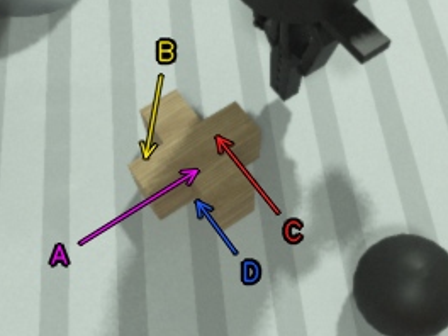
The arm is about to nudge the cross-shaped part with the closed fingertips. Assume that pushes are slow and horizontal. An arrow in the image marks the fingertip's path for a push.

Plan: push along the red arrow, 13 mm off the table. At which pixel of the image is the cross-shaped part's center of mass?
(197, 161)

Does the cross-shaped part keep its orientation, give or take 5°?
No.
